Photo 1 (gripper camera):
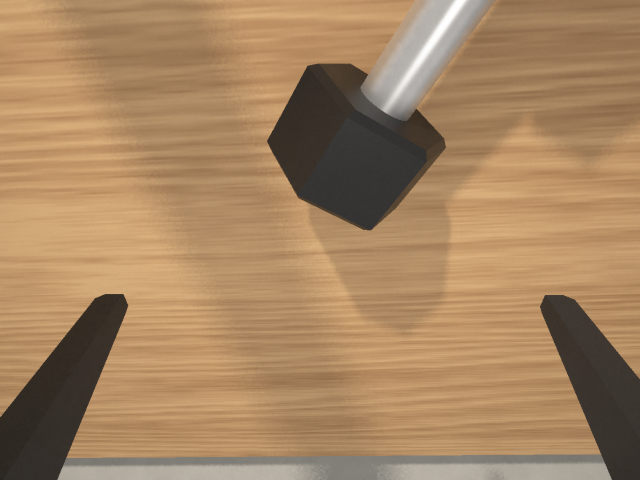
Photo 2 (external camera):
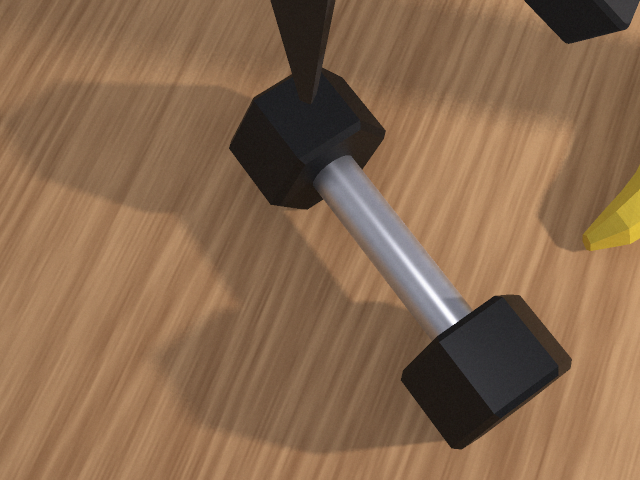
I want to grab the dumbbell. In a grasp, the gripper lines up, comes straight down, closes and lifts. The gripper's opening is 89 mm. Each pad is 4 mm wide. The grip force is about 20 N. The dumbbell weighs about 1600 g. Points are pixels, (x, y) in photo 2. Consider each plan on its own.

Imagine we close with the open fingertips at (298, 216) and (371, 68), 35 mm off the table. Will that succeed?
No

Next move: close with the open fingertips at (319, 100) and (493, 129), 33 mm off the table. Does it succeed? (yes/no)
no
